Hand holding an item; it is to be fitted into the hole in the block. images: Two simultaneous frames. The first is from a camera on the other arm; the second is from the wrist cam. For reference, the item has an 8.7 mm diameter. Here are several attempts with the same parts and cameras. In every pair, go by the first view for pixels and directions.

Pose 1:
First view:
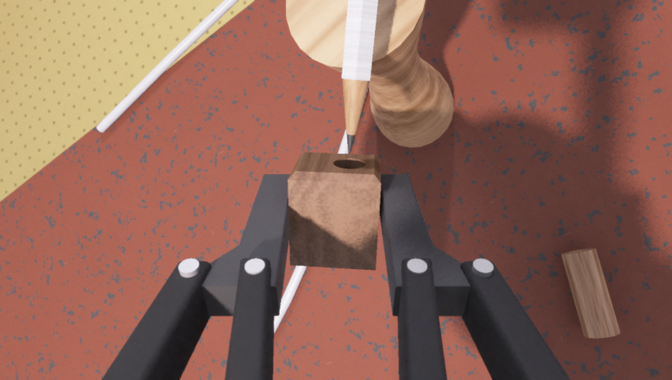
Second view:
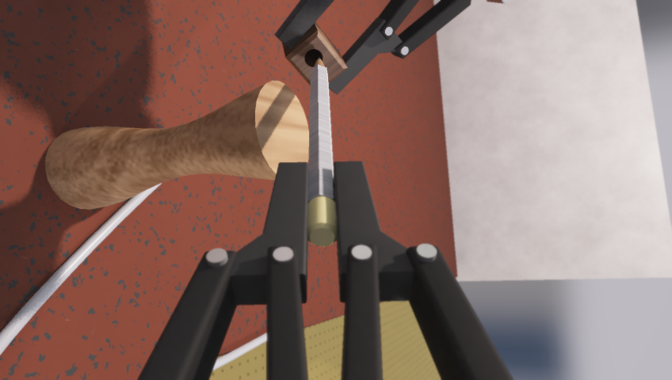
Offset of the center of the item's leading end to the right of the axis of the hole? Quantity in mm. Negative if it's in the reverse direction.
-0.1

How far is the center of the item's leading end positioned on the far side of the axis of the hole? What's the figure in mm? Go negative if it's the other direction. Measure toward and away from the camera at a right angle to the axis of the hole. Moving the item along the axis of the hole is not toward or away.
-2.7

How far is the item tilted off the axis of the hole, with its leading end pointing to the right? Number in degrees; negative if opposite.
-3

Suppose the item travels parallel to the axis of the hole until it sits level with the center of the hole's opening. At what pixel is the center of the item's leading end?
[348, 166]

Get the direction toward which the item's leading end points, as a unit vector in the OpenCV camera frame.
[-0.08, 0.96, 0.27]

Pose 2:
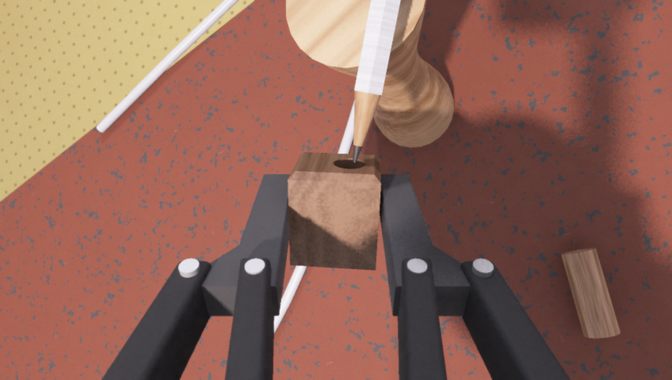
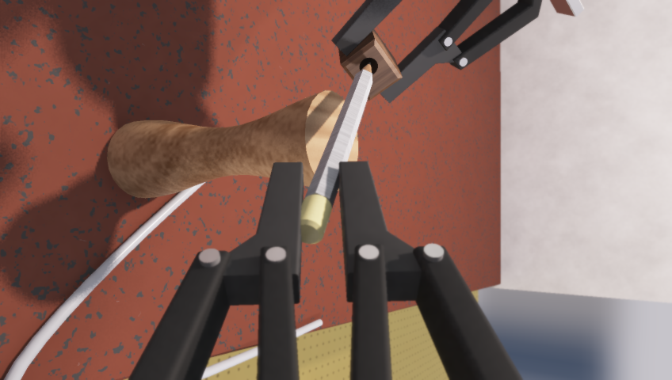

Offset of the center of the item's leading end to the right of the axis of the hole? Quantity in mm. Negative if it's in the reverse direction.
+1.5

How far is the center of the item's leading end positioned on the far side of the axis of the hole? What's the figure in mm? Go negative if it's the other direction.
-1.6

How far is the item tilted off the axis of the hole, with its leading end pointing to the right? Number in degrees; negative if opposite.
-9

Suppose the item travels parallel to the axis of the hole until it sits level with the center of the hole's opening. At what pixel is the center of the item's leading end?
[354, 165]

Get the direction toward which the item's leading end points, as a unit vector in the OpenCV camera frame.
[-0.18, 0.96, 0.23]
